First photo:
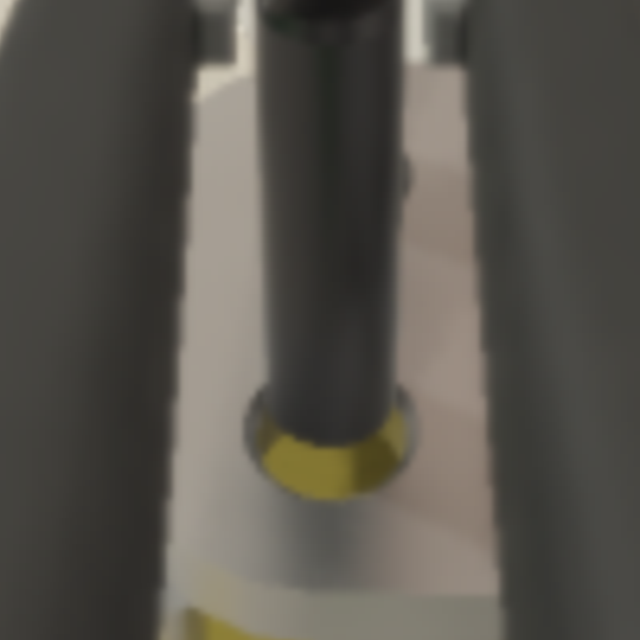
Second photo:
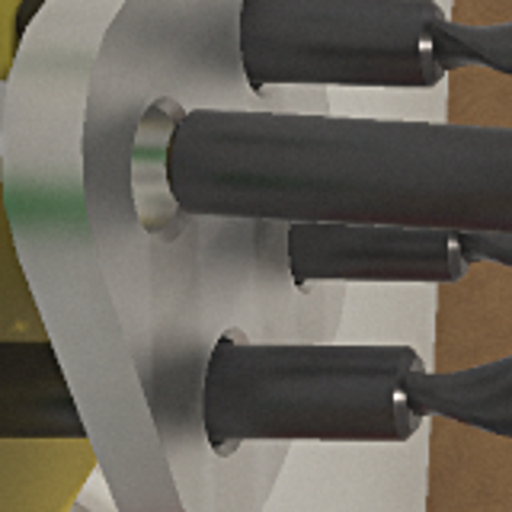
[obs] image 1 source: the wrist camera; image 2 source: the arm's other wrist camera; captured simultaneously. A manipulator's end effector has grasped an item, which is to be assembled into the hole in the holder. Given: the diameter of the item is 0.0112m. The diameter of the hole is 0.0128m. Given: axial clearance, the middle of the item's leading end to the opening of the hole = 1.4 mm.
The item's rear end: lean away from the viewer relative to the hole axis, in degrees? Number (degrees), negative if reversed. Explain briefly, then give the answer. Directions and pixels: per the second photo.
If it were straight, the item would be seen about 67° from end-on
It's seen about 65° from end-on
Its rear end leans 67 - 65 = 2° toward the viewer, so its leading end points away from the viewer
=> -2
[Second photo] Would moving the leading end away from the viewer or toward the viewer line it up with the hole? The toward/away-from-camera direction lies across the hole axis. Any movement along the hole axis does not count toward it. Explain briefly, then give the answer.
The second photo: leading end at [187, 161], hole at [167, 170]
The first photo: leading end at [331, 400], hole at [331, 427]
Let g be the gap along the axis, d the offset away from the second photo's camera, and s the offset downward in the second photo
s ≈ -1.0 mm
In the second photo it looks 1.8 mm out along the axis: 0.92 g + 0.4 d = 1.8
In the first photo it looks 0.0 mm across the axis (right is positive): 0.56 d + 0.83 s = 0.0
Solving: g = 1.3 mm, d = 1.5 mm
=> Toward
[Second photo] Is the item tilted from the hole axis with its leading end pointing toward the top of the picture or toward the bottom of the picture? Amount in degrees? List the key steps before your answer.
Leading end at [187, 161]
30 mm back along its center line: [480, 179]
If it were straight, that would be at [483, 170]
The difference has a component of 9.0 px toward the bottom of the picture
At about 9.49 px/mm, that's 9.0 / 9.49 = 0.9 mm
Its rear end leans asin(0.9 / 30) = 2° that way, so its leading end points toward the top of the picture
=> 2° up
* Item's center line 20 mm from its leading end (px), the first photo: [330, 241]
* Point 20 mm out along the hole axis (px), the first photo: [330, 259]
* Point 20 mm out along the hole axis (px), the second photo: [368, 176]
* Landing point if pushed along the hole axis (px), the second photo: [173, 161]
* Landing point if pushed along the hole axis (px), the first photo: [331, 411]
